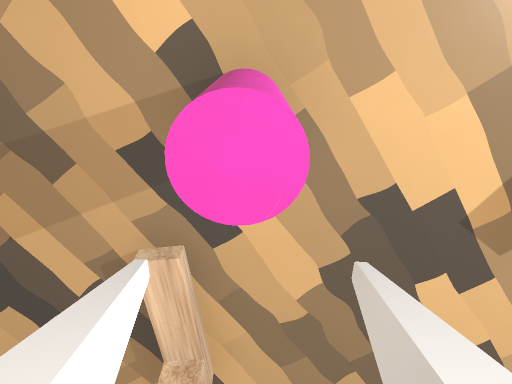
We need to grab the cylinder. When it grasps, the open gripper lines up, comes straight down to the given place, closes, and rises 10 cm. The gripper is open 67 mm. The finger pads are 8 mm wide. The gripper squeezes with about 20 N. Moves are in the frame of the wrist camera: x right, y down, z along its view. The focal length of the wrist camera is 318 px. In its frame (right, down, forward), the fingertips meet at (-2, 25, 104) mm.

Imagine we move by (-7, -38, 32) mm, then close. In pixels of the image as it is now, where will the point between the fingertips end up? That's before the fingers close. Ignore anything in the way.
(235, 161)

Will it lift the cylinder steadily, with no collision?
Yes
